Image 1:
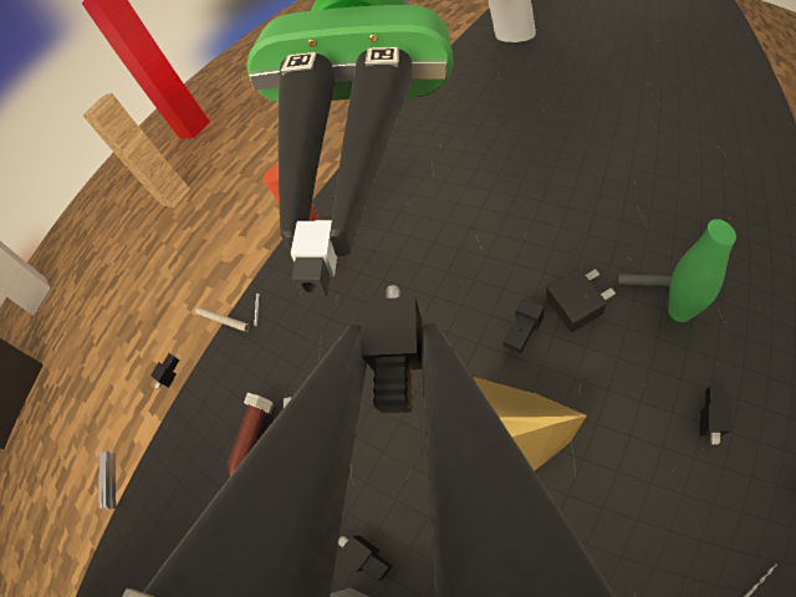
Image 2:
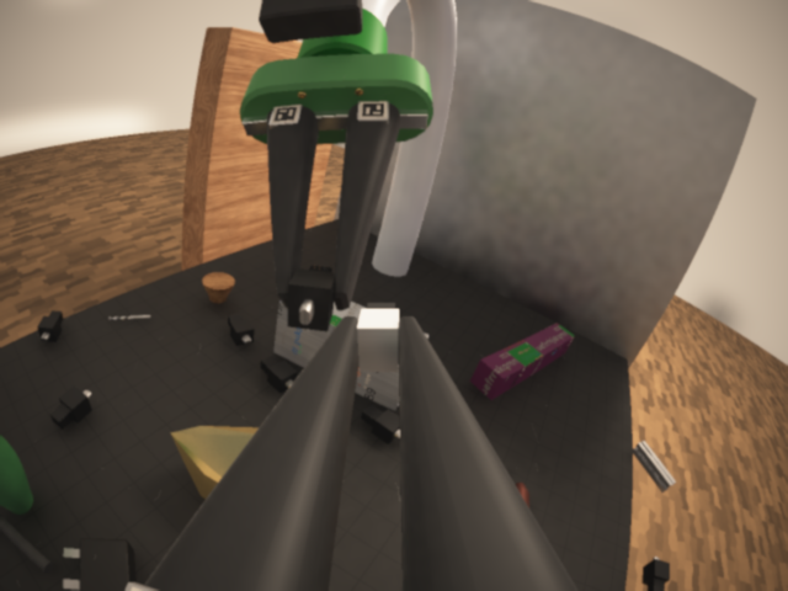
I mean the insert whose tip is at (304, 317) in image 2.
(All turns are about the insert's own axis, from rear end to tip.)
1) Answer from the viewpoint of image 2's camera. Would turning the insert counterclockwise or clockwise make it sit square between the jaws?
Counterclockwise

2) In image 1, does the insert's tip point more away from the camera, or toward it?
Away
